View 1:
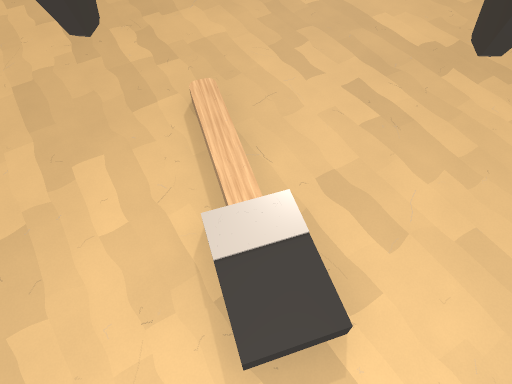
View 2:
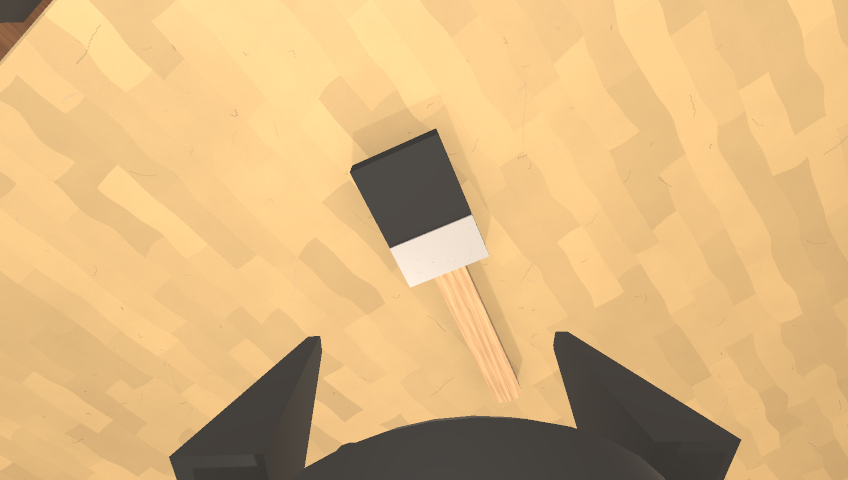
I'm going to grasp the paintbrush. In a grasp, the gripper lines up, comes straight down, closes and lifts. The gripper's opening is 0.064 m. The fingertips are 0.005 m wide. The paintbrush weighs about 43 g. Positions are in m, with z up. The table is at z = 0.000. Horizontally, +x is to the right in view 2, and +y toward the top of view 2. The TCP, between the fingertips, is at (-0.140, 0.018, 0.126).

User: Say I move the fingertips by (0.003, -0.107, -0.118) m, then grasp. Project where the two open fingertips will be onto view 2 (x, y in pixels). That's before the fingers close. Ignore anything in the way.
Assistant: (375, 359) and (480, 357)

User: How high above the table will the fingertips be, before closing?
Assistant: 0.007 m

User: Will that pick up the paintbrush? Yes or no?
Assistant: No
